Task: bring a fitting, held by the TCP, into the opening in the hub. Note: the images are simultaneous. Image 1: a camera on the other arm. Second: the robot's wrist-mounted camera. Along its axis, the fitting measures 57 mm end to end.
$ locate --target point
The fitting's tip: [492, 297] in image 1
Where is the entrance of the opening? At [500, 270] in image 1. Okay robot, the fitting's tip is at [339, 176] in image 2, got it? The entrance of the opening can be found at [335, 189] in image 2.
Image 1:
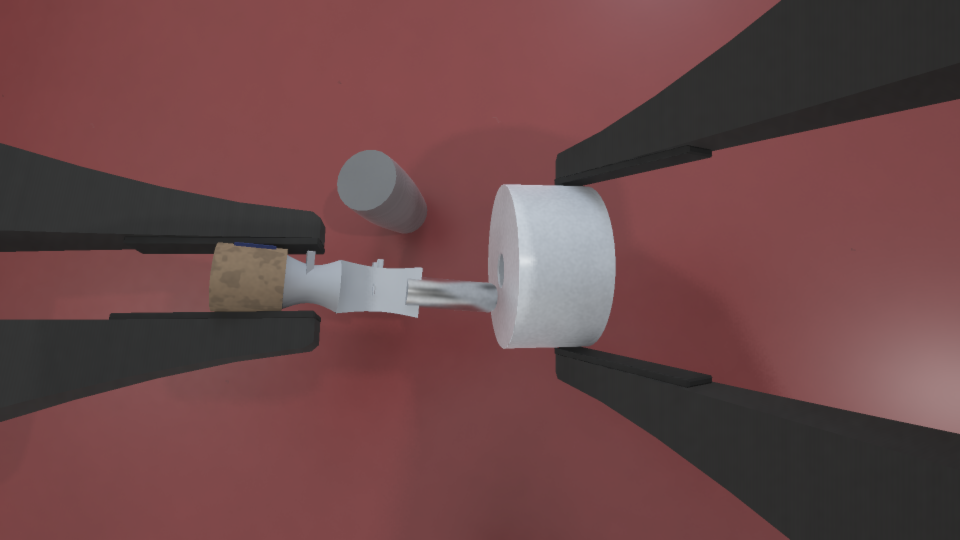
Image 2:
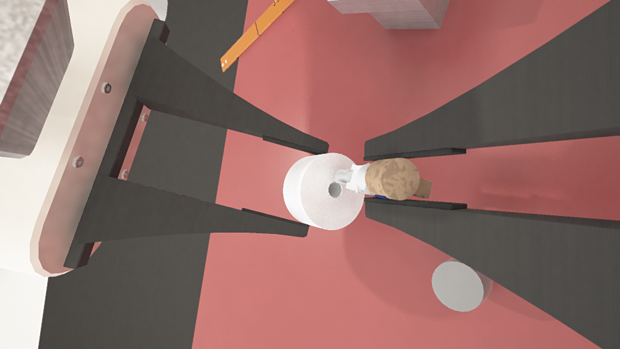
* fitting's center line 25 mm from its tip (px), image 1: [384, 289]
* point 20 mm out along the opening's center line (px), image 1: [413, 270]
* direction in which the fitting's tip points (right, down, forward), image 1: [0.92, 0.09, 0.37]
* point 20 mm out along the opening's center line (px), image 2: [361, 191]
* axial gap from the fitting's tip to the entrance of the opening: 2 mm
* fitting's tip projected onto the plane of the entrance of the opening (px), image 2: [337, 176]
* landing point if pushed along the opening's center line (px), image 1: [501, 297]
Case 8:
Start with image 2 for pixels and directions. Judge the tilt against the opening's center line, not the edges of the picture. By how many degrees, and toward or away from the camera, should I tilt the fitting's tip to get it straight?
15 degrees, toward the camera.
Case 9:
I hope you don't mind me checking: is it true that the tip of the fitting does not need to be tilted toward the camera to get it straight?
No
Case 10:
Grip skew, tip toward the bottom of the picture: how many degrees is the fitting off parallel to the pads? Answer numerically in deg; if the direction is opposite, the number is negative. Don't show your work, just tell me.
-1
